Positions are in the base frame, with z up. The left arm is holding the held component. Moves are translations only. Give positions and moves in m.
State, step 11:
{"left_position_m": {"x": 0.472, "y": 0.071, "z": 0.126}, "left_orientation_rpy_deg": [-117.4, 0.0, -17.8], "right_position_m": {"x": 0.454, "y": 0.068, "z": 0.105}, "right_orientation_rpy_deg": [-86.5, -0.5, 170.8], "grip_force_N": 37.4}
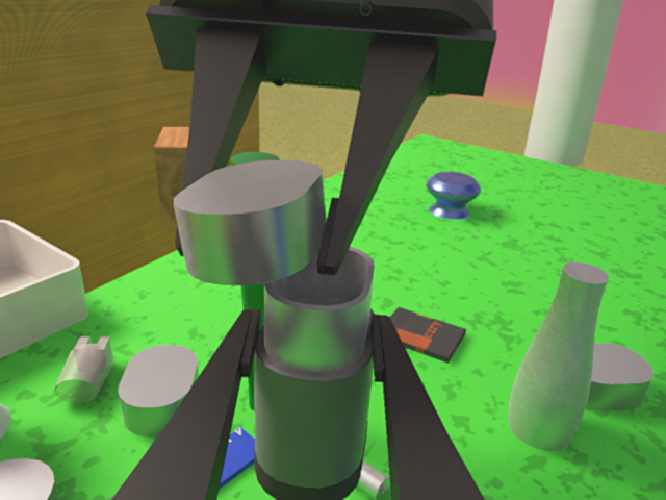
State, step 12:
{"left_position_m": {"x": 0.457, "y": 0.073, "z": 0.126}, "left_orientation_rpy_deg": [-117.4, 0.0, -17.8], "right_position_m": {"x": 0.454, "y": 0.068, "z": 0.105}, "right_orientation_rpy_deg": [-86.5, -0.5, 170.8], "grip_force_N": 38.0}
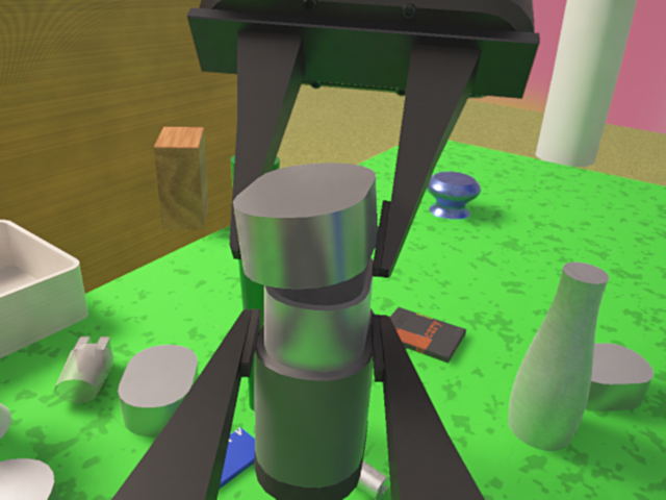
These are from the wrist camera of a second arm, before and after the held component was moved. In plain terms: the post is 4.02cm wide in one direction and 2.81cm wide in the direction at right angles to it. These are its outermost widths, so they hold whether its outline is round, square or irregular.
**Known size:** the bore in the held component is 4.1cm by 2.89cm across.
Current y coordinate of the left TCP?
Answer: 0.073

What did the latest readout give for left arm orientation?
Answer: [-117.4, 0.0, -17.8]

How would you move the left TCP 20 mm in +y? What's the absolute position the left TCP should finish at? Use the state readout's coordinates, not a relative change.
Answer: {"x": 0.457, "y": 0.093, "z": 0.126}
